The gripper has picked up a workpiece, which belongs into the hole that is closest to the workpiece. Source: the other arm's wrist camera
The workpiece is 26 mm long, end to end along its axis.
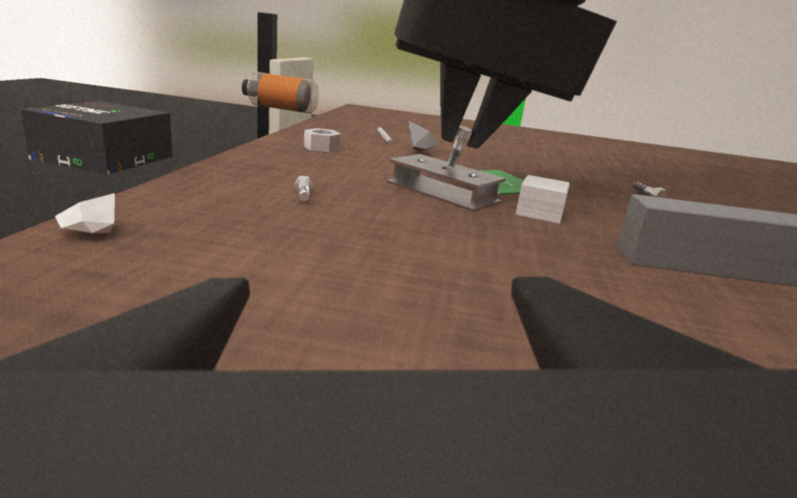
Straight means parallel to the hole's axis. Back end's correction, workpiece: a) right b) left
b

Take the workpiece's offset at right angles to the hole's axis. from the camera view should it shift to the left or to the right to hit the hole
to the left

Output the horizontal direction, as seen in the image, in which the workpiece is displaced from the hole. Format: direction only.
right

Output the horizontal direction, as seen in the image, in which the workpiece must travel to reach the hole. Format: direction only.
left
